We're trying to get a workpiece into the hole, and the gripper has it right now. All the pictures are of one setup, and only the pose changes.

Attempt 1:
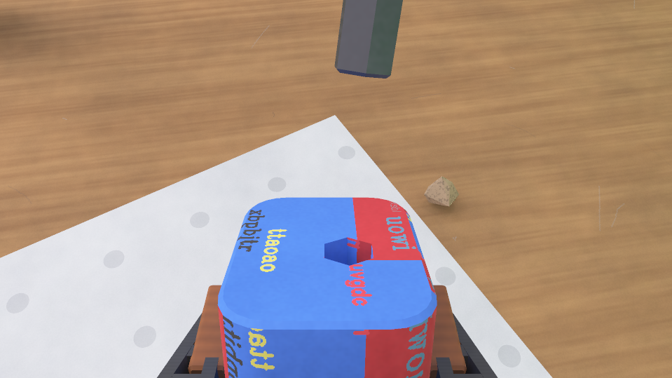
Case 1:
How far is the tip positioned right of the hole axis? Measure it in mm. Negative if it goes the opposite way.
1.3
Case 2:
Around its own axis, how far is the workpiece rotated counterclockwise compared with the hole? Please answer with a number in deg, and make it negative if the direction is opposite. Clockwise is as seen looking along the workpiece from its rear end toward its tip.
3
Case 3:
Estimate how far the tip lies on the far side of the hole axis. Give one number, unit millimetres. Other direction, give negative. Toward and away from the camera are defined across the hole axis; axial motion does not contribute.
1.0
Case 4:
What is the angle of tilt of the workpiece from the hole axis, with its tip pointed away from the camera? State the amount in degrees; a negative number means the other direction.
-7
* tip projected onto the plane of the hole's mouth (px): (356, 247)

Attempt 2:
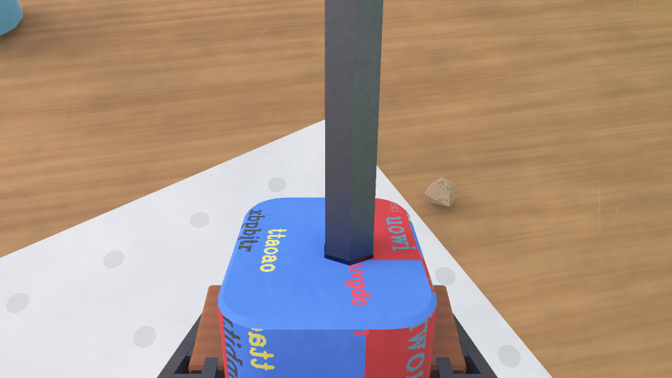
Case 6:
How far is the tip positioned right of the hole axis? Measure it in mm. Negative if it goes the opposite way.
0.0
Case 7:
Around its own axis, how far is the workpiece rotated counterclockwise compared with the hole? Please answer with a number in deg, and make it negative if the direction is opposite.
0
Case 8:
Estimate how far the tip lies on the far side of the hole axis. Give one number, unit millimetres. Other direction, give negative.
0.0
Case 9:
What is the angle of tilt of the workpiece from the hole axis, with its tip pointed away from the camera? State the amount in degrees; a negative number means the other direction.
0
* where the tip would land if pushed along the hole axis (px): (348, 250)

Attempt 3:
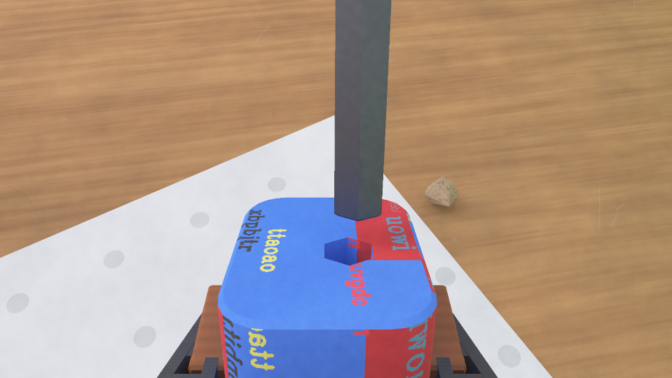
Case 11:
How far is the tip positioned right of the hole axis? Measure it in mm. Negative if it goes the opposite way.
1.3
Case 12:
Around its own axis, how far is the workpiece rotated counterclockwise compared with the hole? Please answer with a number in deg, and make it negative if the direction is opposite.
-2
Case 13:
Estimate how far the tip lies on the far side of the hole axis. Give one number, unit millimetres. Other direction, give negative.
3.3
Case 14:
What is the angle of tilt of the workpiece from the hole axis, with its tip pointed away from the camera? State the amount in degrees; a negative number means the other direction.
0
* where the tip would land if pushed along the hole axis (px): (356, 240)

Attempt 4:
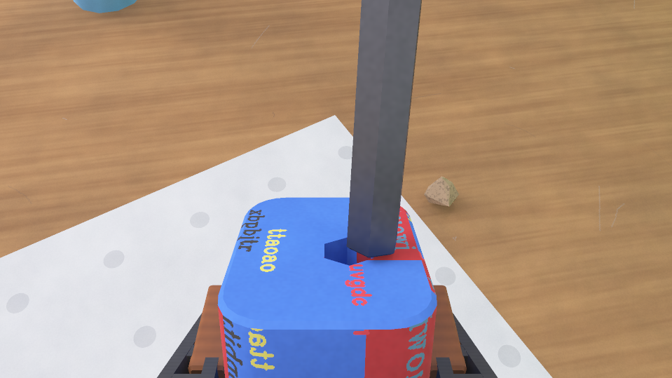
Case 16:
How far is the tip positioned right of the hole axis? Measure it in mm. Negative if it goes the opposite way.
3.6
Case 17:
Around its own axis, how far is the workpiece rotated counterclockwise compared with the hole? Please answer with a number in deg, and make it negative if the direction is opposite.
-12
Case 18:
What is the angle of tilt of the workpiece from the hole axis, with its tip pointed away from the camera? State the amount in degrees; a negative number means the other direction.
1
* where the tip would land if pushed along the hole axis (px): (371, 251)
